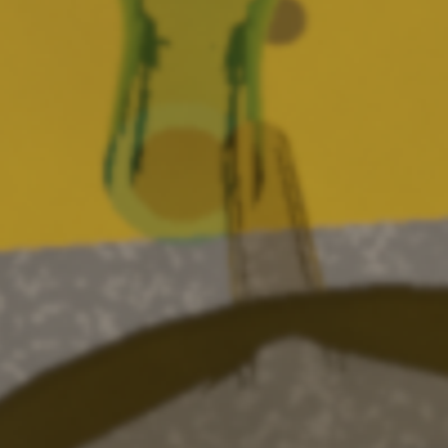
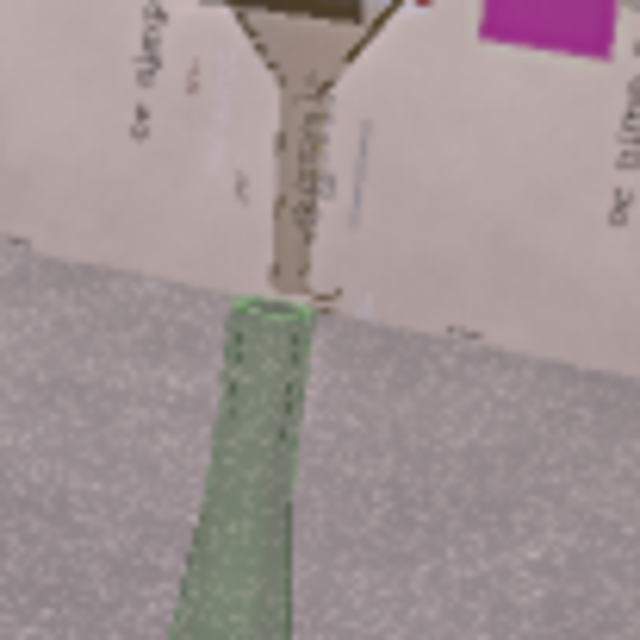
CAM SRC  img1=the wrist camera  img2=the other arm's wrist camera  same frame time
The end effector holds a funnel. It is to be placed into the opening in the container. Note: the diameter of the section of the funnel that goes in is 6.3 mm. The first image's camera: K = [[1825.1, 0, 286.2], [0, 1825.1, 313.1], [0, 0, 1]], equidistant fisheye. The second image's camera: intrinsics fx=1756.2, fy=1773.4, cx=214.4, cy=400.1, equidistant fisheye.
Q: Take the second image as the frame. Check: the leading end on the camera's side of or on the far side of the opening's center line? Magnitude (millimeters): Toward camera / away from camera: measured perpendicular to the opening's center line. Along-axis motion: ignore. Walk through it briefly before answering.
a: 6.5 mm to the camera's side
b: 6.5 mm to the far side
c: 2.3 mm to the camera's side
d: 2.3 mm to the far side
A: The second image: leading end at [289, 289], opening at [272, 306]
The first image: leading end at [255, 151], opening at [183, 175]
Let g be the gap along the axis, d the offset away from the second image's camera, and s the offset to the right in the second image
s ≈ 2.0 mm
In the second image it looks 2.6 mm out along the axis: 0.97 g + 0.22 d = 2.6
In the first image it looks 5.1 mm across the axis (right is positive): -0.91 d - 0.41 s = 5.1
Solving: g = 4.2 mm, d = -6.5 mm
Answer: a
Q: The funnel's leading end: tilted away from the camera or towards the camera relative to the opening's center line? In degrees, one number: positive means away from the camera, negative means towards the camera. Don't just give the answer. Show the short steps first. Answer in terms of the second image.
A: If it were straight, the funnel would be seen about 78° from end-on
It's seen about 74° from end-on
Its tail end leans 78 - 74 = 4° towards the camera, so its leading end points away from the camera
Answer: +4
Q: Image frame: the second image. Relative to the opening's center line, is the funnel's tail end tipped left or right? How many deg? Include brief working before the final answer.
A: Leading end at [289, 289]
30 mm back along its center line: [305, 70]
If it were straight, that would be at [316, 69]
The difference has a component of 10.8 px left
At about 7.53 px/mm, that's 10.8 / 7.53 = 1.4 mm
Its tail end leans asin(1.4 / 30) = 3° that way, so its leading end points right
Answer: 3° left
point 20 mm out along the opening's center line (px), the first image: [172, 316]
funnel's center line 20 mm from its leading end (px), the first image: [280, 303]
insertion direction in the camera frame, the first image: [-0.02, -0.53, 0.85]
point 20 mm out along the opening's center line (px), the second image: [289, 165]
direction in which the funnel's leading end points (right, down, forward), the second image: [-0.06, 0.94, 0.34]
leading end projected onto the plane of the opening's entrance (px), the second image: [285, 318]
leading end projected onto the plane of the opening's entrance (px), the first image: [255, 126]
